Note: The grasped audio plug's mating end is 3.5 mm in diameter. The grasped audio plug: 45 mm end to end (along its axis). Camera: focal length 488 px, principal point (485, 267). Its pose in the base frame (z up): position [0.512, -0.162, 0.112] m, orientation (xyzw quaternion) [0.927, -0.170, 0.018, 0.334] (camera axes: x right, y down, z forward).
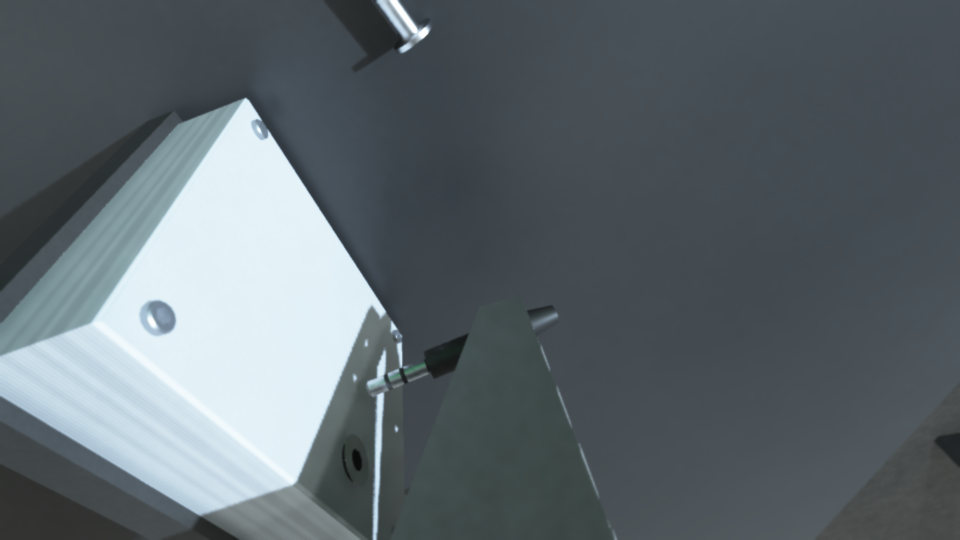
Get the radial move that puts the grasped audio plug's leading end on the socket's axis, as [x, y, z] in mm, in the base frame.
[0.0, -0.4, 15.7]
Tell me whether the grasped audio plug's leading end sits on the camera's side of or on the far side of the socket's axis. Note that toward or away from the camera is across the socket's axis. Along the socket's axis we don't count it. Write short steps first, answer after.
Tip at (368, 389), socket at (356, 459)
Gap along the axis ≈ 1.8 mm
Pushed straight in, it lands at (360, 392)
Its miss has a component of 19.4 px away from the camera
Scale that way ≈ 2.04 px/mm
Offset = 19.4 / 2.04 = 9.5 mm
Answer: Far side
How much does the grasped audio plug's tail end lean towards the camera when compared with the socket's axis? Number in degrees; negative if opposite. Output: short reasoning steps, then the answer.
If it were straight, the grasped audio plug would be seen about 68° from end-on
It's seen about 80° from end-on
Its tail end leans 80 - 68 = 12° away from the camera, so its tip points towards the camera
Answer: -12
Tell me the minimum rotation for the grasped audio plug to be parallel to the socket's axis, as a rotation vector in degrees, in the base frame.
[0, -10, 6]
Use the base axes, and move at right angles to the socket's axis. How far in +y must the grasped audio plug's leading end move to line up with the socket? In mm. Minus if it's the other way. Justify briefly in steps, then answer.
Move down in the image ≈ 12.5 mm, along [0.00, -0.62, 0.78]
Move away from the camera ≈ -9.5 mm, along [0.00, -0.78, -0.62]
y: 12.5 × -0.62 + -9.5 × -0.78 = -0.3 mm
Answer: -0.3
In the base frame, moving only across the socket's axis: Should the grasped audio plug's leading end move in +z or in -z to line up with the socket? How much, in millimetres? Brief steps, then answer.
Move down in the image ≈ 12.5 mm, along [0.00, -0.62, 0.78]
Move away from the camera ≈ -9.5 mm, along [0.00, -0.78, -0.62]
z: 12.5 × 0.78 + -9.5 × -0.62 = 15.6 mm
Answer: +z, 15.6 mm
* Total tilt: 12 degrees
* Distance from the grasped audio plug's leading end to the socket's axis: 15.7 mm
